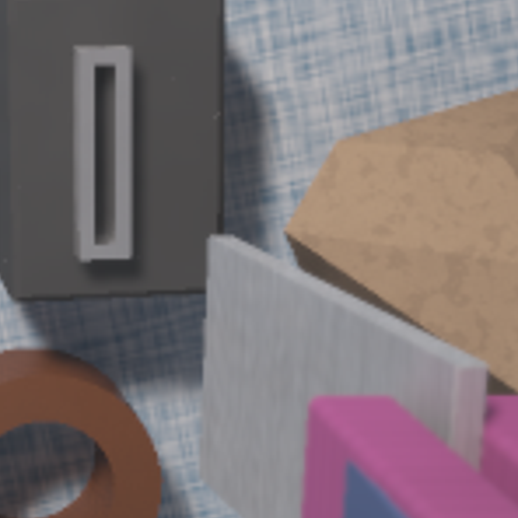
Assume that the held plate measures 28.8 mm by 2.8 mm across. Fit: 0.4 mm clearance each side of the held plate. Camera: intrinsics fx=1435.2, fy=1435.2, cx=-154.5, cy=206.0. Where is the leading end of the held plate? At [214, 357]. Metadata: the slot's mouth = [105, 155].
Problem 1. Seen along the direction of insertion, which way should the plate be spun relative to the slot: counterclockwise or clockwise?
It should be spun counterclockwise.
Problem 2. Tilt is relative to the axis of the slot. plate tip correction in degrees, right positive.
6
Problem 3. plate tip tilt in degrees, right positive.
-6
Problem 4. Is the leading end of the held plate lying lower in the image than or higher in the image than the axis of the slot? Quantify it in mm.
lower, 13.1 mm
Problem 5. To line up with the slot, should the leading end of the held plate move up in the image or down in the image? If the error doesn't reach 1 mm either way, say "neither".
up
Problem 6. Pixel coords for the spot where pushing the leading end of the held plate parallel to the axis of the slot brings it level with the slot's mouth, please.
[97, 234]
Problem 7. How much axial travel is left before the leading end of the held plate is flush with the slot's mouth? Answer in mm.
Unclear from nearly end-on: roughly 65 to 90 mm. A look from the side would help.
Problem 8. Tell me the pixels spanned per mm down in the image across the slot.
6.1
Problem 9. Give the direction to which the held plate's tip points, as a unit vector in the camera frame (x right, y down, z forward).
[-0.12, -0.17, 0.98]
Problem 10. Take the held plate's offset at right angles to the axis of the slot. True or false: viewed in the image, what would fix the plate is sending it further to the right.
True
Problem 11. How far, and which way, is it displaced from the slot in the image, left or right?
0.9 mm left
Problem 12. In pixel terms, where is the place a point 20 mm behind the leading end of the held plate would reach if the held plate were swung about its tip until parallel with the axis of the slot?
[268, 413]
